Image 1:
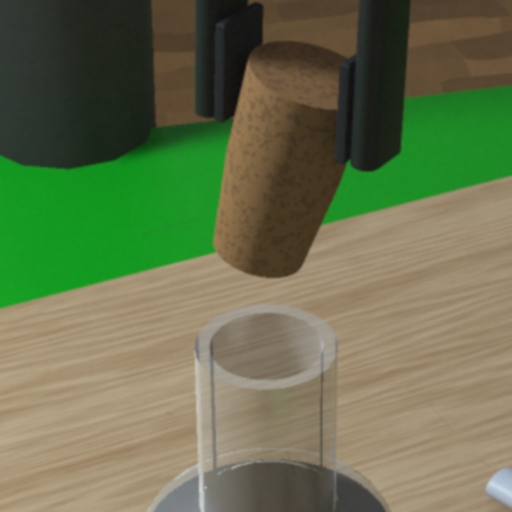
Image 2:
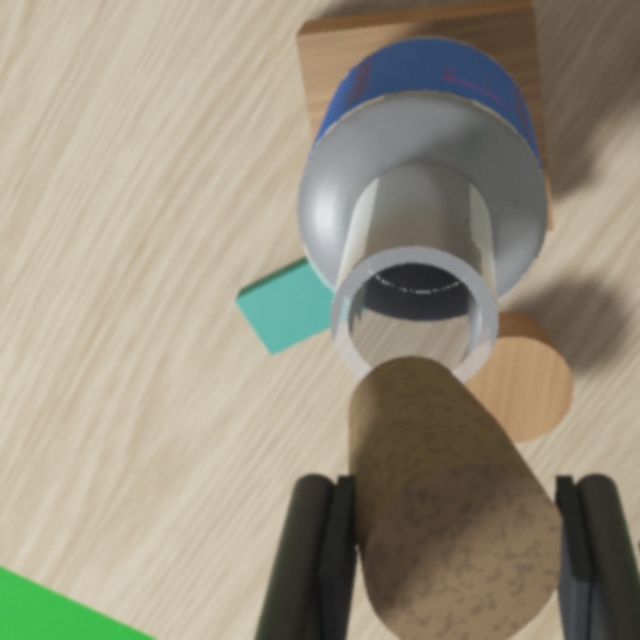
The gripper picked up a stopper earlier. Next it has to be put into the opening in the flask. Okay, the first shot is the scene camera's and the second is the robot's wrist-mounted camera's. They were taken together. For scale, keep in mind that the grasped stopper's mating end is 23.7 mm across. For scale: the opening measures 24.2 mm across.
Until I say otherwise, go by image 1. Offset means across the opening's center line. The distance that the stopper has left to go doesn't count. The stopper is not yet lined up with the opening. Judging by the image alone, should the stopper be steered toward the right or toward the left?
Toward the right
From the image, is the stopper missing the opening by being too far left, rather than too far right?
Yes
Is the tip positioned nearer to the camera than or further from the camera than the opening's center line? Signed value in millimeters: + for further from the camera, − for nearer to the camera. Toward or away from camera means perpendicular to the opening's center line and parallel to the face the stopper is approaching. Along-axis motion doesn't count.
-1.8
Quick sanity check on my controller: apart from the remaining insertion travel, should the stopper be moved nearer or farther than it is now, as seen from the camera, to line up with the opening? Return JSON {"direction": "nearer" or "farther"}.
{"direction": "farther"}
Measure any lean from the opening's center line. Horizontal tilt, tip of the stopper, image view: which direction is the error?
Left
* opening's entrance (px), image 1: [266, 345]
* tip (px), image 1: [258, 250]
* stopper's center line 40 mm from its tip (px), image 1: [307, 87]
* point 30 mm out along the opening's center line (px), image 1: [265, 229]
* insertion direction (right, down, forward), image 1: [-0.07, 0.83, 0.56]
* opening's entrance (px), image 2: [414, 323]
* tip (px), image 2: [407, 412]
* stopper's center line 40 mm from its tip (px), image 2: [461, 546]
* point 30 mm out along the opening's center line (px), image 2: [407, 414]
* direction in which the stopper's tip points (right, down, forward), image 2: [-0.21, -0.19, 0.96]
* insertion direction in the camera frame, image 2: [0.00, -0.33, 0.94]
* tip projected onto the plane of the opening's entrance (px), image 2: [413, 334]
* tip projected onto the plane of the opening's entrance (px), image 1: [260, 350]
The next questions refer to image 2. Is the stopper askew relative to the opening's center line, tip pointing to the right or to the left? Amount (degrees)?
left, 11.3°
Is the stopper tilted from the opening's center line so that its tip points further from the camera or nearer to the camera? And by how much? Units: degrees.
further, 8.9°
